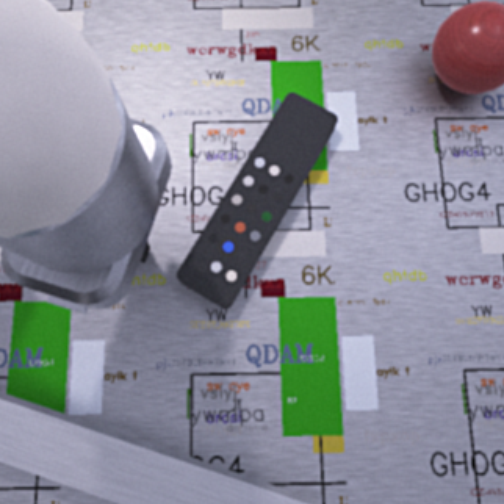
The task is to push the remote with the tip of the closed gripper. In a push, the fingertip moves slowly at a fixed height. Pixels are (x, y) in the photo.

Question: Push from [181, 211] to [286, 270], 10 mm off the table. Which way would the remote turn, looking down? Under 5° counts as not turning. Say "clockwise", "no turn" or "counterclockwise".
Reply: counterclockwise
